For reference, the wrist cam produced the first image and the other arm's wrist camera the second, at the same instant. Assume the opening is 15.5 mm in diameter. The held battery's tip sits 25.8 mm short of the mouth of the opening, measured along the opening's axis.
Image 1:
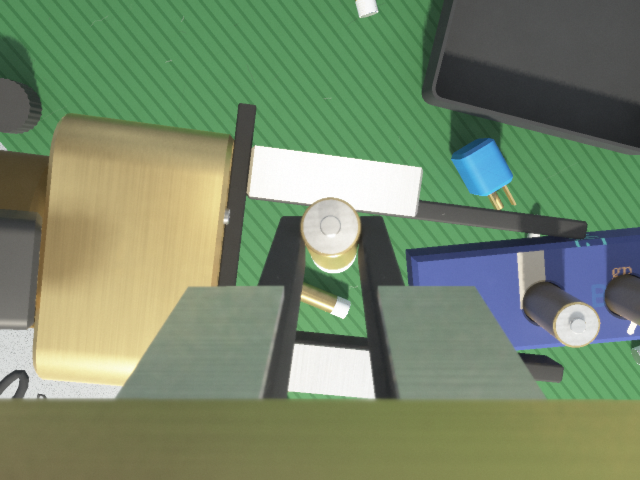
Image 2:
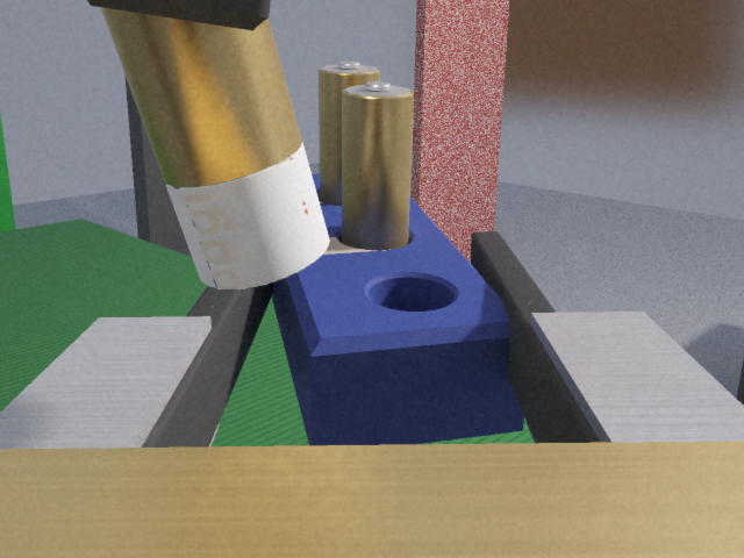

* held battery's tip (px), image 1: x=333, y=250
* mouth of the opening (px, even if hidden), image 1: x=463, y=311
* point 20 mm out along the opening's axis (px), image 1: x=475, y=325
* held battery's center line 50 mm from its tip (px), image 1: x=330, y=226
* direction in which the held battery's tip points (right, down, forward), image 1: [0.04, 0.13, 0.99]
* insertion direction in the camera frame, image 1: [0.03, -0.12, 0.99]
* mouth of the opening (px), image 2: x=411, y=290
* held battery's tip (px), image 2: x=265, y=259
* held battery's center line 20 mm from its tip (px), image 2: x=206, y=73
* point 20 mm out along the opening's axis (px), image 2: x=415, y=183
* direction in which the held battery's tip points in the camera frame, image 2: [0.22, 0.87, 0.43]
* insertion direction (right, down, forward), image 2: [-0.02, 0.91, 0.40]
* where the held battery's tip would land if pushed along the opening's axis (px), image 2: x=273, y=456
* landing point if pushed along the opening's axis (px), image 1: x=334, y=240

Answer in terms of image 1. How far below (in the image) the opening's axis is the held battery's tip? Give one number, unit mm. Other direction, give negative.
-25

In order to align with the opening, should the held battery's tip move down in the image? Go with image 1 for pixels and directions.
yes

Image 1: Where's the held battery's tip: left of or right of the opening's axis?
left

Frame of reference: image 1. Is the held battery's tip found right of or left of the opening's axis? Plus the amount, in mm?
left, 46 mm

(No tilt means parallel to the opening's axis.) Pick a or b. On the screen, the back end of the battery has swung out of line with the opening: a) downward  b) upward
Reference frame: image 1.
b

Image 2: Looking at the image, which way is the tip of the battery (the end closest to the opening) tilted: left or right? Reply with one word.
right

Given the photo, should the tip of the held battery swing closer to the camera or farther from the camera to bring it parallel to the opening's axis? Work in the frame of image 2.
closer
